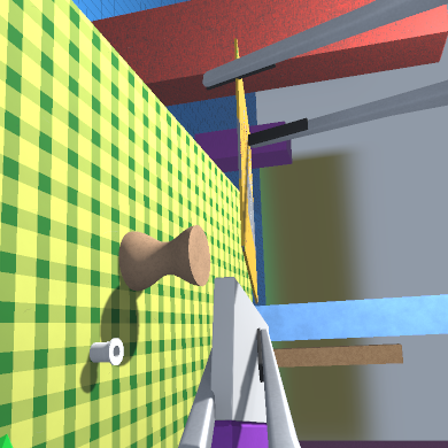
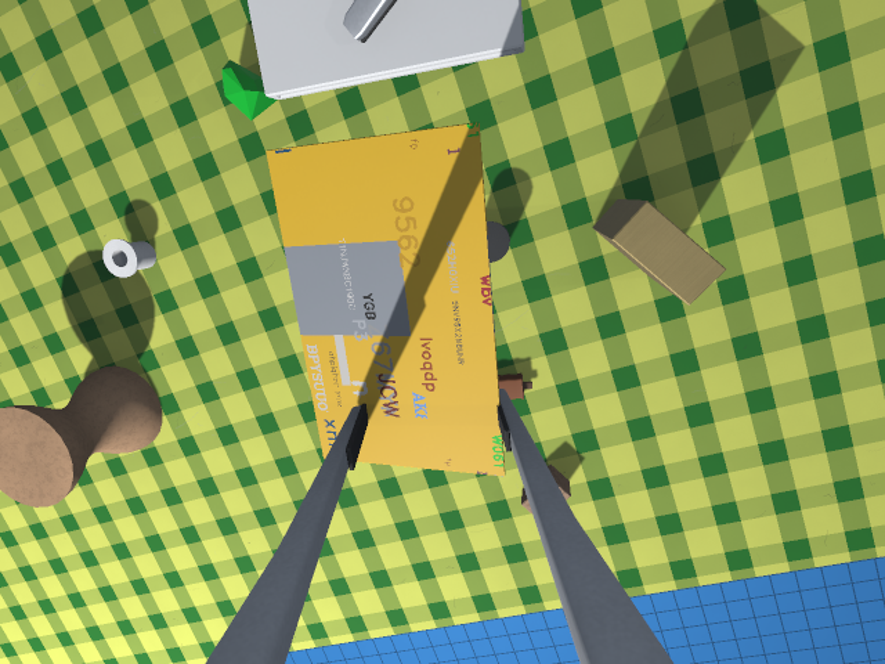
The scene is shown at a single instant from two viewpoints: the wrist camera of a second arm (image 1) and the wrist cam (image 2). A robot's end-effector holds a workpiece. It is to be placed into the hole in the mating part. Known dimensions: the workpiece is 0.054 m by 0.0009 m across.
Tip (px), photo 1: [251, 280]
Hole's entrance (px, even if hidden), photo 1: [246, 306]
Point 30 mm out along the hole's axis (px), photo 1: [247, 223]
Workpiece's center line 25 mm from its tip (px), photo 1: [248, 217]
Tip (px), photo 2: [364, 137]
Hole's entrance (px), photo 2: [389, 75]
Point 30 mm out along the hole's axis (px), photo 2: [408, 214]
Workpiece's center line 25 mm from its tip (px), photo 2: [379, 246]
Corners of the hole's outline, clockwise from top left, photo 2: [282, 95], [508, 51], [508, 53], [285, 96]
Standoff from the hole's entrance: 11.7 mm
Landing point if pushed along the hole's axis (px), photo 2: [356, 82]
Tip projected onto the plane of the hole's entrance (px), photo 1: [250, 312]
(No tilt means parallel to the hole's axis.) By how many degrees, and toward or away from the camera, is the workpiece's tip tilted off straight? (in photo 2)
3 degrees, toward the camera.
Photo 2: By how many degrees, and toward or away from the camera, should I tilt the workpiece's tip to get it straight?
3 degrees, away from the camera.
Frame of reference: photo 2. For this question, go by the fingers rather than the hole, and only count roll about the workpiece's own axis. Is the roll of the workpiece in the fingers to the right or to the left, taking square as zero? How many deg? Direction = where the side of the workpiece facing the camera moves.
20° left
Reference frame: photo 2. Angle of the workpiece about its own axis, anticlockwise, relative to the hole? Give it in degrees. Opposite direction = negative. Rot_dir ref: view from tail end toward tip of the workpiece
6
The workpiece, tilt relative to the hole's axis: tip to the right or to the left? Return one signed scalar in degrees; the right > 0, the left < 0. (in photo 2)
1
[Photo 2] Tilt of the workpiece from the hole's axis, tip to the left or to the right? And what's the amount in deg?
1° right
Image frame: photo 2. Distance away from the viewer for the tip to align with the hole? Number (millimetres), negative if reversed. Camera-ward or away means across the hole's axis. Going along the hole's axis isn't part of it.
-2.7
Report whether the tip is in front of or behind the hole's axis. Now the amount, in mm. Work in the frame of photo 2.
2.7 mm behind
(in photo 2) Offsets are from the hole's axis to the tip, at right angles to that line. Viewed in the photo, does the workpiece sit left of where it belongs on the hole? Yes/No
Yes
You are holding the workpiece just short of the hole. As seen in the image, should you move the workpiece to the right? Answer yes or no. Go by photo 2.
Yes
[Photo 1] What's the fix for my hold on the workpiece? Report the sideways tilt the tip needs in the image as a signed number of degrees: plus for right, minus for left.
-2°
